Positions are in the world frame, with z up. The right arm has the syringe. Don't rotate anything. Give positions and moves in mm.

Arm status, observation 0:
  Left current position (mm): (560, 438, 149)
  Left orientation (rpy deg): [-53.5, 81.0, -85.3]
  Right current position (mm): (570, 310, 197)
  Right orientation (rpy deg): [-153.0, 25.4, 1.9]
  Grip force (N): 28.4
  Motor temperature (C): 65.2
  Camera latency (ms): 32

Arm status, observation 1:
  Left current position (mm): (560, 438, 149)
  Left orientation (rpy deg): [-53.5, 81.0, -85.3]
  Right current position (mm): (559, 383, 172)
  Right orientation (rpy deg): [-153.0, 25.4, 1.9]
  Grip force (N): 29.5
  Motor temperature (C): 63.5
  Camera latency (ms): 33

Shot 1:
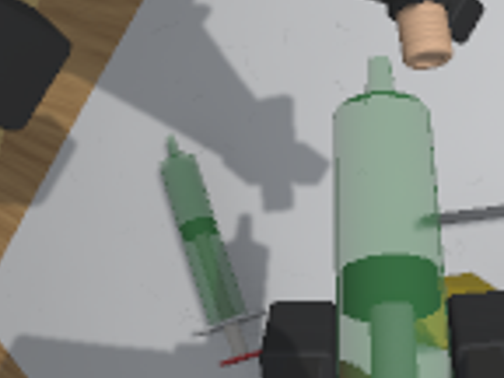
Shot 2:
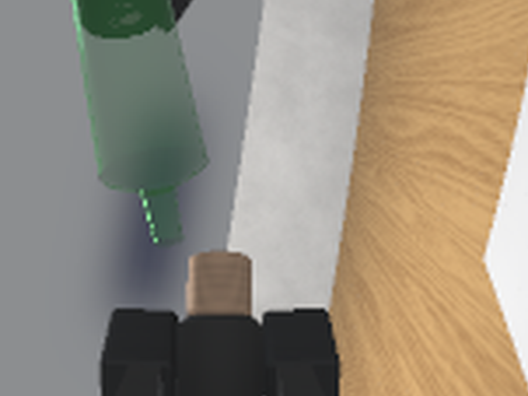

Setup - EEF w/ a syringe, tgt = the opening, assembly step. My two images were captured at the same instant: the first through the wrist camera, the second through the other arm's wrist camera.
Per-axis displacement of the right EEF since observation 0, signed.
(-11, 73, -25)

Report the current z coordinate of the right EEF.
172 mm

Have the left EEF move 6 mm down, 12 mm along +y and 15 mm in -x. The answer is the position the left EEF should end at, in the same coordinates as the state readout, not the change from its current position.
(545, 450, 143)

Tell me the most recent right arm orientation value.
[-153.0, 25.4, 1.9]
